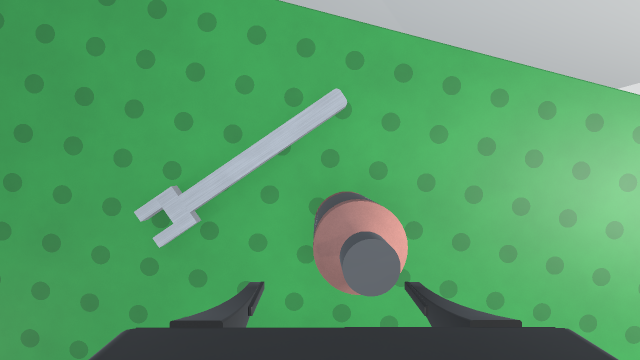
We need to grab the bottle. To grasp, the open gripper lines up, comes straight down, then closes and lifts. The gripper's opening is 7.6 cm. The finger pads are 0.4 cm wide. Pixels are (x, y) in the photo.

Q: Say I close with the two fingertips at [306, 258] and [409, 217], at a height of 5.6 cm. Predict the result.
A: It's held firmly, and lifts cleanly.
